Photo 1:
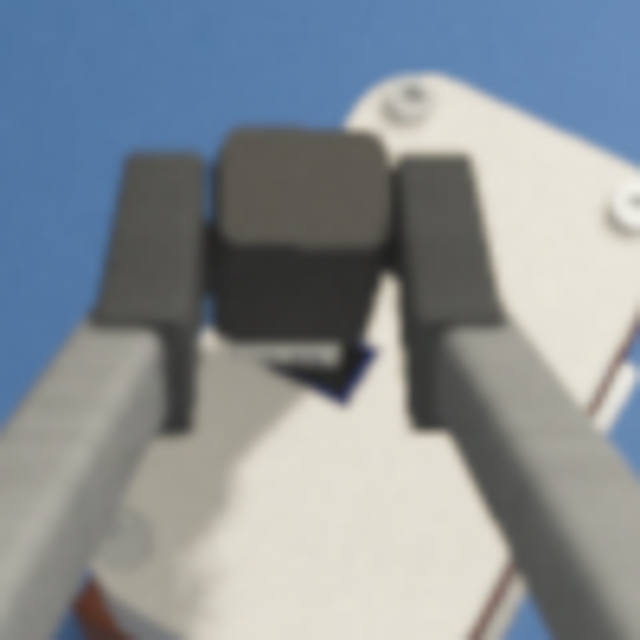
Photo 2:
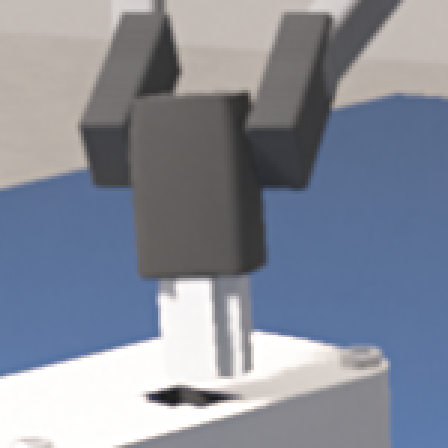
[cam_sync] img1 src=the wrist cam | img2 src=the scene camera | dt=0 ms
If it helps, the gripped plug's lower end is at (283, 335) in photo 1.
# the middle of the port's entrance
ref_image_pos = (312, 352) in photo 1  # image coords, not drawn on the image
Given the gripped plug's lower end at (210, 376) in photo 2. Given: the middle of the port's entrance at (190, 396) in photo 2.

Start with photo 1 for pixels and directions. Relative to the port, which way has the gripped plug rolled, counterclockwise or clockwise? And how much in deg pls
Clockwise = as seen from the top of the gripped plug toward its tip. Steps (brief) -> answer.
Across its tip, its midline runs from (232, 334) to (334, 336)
Matched to the port, that would run from (239, 310) to (327, 360)
So it's rolled about 30° counterclockwise
=> Counterclockwise, 30°
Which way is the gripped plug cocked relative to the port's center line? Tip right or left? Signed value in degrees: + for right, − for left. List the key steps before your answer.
Tip at (283, 335)
30 mm back along its center line: (298, 232)
If it were straight, that would be at (280, 205)
The difference has a component of 18.4 px right
At about 10.4 px/mm, that's 18.4 / 10.4 = 1.8 mm
Its top leans asin(1.8 / 30) = 3° that way, so its tip points left
=> -3
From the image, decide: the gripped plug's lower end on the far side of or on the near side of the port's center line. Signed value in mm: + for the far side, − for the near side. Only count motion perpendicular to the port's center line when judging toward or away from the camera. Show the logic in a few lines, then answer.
Photo 1: tip at (283, 335), port at (312, 352)
Photo 2: tip at (210, 376), port at (190, 396)
Let g be the gap along the axis, d the offset away from photo 1's camera, and s the offset to the right in photo 1
s ≈ -3.3 mm
In photo 1 it looks 1.8 mm out along the axis: 0.41 g + 0.91 d + 0.02 s = 1.8
In photo 2 it looks 2.8 mm out along the axis: 0.97 g - 0.23 d + 0.07 s = 2.8
Solving: g = 3.3 mm, d = 0.6 mm
=> 0.6
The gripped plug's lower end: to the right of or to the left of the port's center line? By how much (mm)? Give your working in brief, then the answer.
Tip at (283, 335), port at (312, 352)
Gap along the axis ≈ 3.3 mm
Pushed straight in, it lands at (283, 347)
Its miss has a component of 28.9 px left
Scale that way ≈ 8.68 px/mm
Offset = 28.9 / 8.68 = 3.3 mm
=> Left, 3.3 mm
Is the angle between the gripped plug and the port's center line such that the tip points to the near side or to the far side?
Far side
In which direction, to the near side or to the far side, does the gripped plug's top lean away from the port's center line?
Near side
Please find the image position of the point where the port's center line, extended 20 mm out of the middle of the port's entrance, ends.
(313, 273)
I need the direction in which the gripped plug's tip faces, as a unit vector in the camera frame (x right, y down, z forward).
[-0.08, 0.41, 0.91]
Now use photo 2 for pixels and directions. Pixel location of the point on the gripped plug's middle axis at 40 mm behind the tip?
(192, 100)
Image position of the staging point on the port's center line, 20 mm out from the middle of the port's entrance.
(185, 261)
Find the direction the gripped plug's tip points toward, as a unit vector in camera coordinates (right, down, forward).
[0.07, 1.00, 0.02]
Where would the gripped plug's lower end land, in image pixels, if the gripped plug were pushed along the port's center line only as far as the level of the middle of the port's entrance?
(211, 398)
